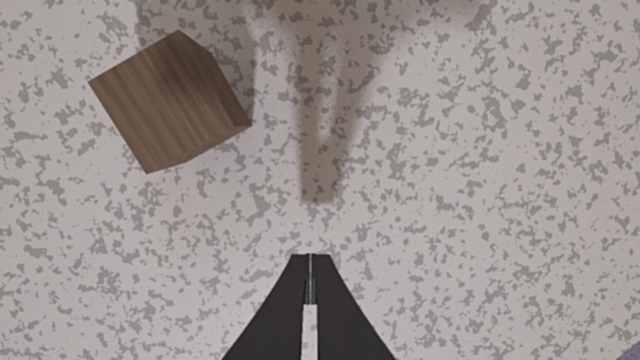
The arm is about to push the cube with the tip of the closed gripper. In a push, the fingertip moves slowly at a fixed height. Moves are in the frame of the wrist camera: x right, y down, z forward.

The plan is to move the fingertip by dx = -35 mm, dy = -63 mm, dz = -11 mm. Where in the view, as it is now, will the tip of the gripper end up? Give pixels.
(219, 107)

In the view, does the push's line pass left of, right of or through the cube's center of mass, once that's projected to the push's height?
Right of it

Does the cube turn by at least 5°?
Yes.
